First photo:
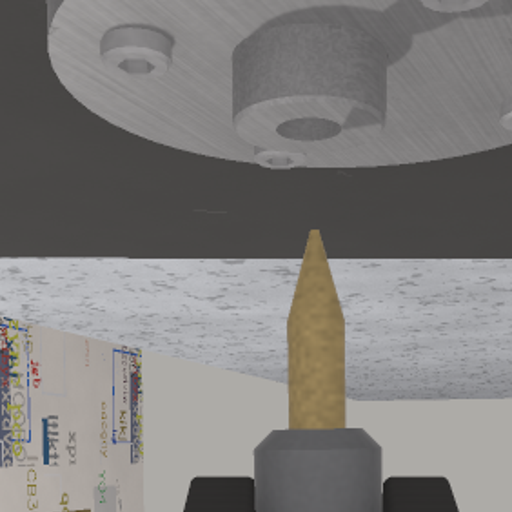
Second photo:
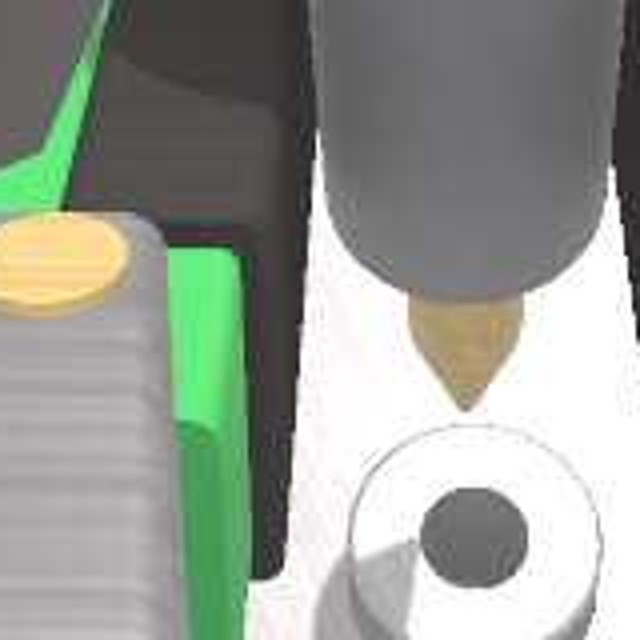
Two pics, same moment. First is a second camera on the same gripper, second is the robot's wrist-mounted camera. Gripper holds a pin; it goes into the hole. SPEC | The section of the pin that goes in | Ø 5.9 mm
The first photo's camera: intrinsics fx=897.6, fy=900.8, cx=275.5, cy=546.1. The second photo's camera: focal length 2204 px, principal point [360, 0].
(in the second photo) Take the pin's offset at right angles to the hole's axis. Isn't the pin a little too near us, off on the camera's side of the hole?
No
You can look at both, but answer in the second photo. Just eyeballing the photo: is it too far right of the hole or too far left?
It's too far left.
